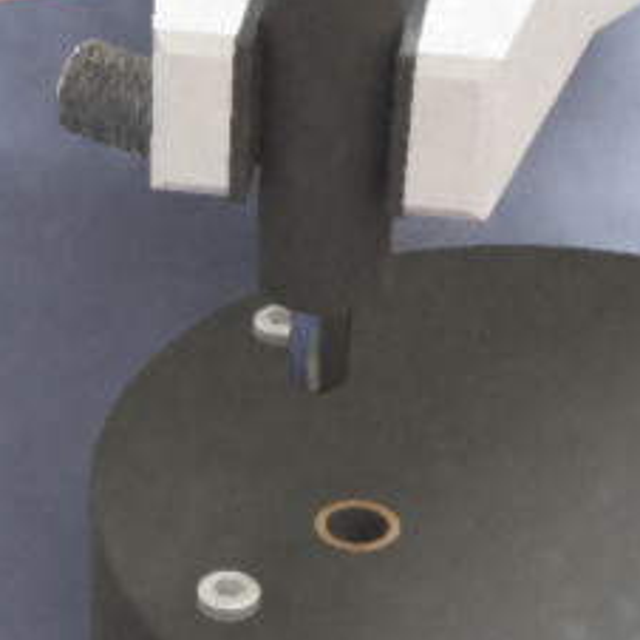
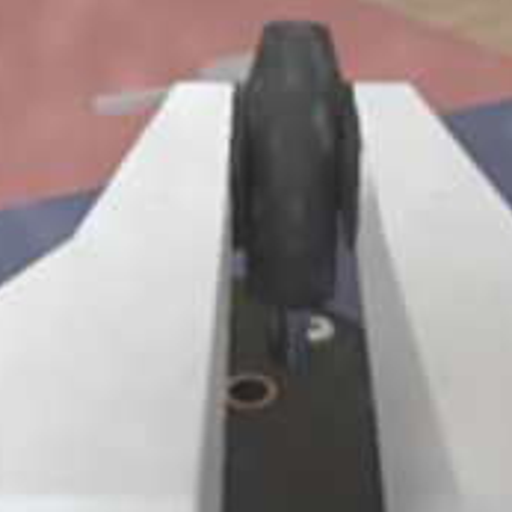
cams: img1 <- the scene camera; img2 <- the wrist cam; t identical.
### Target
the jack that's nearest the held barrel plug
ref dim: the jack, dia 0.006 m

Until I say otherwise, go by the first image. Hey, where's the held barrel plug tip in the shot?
(317, 381)

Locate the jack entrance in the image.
(357, 525)

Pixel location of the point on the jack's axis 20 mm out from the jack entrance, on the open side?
(372, 339)

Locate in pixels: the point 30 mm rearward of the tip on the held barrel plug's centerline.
(330, 86)

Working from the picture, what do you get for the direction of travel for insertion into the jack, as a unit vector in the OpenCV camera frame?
[0.02, 0.76, 0.65]

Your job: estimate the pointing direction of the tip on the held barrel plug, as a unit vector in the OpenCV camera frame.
[0.04, 0.74, 0.67]

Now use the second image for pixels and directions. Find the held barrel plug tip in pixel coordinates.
(287, 360)

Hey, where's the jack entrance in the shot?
(248, 390)

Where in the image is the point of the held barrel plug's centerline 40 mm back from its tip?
(295, 74)

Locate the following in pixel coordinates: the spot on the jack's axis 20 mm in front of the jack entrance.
(248, 269)

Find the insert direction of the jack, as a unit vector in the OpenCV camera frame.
[0.00, 0.90, 0.44]

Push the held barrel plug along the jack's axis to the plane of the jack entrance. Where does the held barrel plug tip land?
(287, 423)

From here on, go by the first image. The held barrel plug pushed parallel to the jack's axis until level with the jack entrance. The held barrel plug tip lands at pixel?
(311, 475)

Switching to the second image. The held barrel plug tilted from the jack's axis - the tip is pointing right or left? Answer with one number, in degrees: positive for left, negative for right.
0.8

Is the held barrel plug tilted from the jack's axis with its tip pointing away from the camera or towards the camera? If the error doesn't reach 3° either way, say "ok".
ok

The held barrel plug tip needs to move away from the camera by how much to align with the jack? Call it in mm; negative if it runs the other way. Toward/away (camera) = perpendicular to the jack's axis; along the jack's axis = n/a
7.1

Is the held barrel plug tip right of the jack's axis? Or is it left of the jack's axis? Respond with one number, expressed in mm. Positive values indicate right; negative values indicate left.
5.3

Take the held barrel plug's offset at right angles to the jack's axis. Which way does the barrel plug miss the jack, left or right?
right
